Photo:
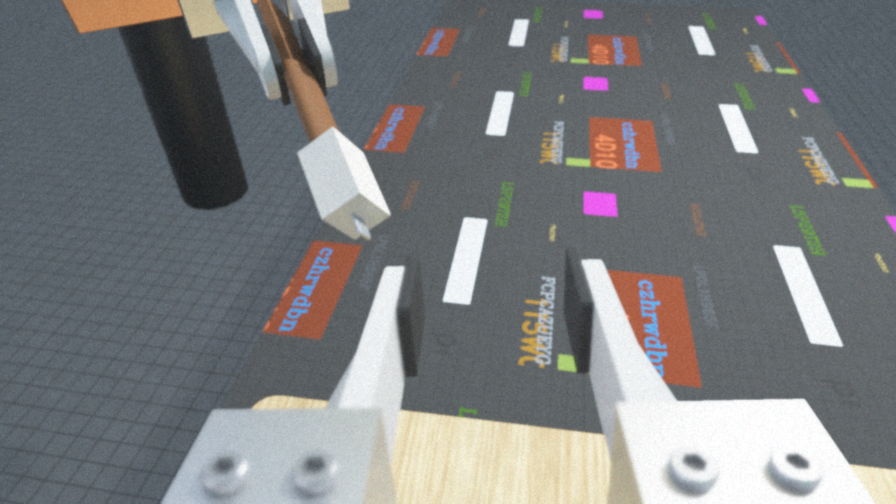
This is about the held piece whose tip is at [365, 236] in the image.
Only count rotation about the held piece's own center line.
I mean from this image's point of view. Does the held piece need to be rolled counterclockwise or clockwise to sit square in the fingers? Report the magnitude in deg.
Clockwise, 31 deg

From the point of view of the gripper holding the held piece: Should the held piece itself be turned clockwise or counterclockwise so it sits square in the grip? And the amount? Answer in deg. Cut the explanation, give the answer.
Counterclockwise, 31 deg
